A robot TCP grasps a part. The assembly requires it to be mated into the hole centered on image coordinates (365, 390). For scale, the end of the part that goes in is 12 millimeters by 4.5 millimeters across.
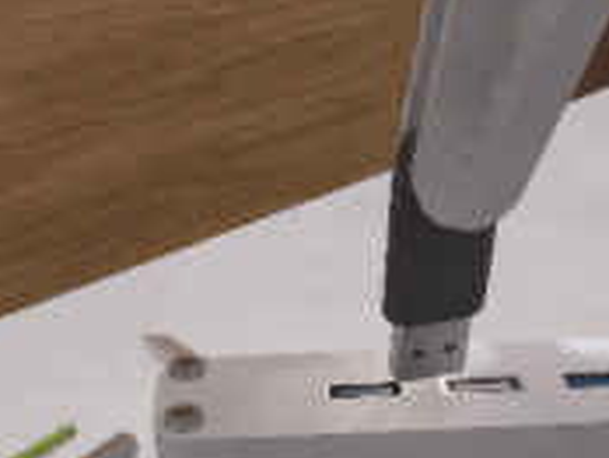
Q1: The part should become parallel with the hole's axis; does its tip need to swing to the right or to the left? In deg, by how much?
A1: 1.2° right

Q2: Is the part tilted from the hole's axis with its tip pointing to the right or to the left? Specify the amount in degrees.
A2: 1.2° left

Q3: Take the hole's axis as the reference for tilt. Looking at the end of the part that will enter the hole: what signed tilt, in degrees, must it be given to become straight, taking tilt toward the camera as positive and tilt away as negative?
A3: 7.9°

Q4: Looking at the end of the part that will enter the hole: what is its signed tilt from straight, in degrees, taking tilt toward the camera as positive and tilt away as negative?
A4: -7.9°

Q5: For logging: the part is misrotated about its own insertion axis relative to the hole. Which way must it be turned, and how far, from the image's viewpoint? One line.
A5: clockwise 12.2 degrees

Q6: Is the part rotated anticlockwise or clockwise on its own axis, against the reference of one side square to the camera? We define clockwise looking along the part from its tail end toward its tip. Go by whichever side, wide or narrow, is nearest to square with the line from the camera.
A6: Anticlockwise

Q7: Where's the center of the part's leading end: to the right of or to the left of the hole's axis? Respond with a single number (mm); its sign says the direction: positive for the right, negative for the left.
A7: 9.9

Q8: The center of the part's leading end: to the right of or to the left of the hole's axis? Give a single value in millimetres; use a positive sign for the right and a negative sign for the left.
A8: 9.9

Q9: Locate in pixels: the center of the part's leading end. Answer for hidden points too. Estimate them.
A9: (425, 371)

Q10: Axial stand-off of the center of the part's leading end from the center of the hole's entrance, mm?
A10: 3.1 mm

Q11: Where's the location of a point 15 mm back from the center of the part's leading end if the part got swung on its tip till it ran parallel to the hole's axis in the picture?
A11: (432, 288)

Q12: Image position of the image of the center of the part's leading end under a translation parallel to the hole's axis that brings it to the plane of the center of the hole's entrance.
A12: (424, 387)
